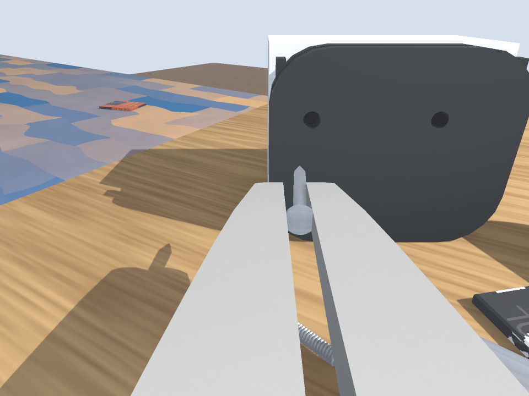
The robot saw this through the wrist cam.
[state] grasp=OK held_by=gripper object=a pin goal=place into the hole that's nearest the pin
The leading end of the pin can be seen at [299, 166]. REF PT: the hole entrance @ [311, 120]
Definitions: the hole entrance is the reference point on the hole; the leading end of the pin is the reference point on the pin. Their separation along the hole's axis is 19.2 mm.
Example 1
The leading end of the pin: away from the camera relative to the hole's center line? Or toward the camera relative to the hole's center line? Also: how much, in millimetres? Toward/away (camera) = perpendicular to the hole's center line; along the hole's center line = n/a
5.8 mm away
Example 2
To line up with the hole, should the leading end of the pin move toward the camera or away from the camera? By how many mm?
5.8 mm toward
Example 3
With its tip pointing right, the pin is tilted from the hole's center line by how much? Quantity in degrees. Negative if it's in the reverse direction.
5
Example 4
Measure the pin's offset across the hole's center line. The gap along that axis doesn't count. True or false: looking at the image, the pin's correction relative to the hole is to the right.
True
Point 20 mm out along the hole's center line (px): [320, 139]
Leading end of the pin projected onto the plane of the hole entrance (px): [294, 144]
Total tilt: 5°
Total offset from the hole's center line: 9.5 mm
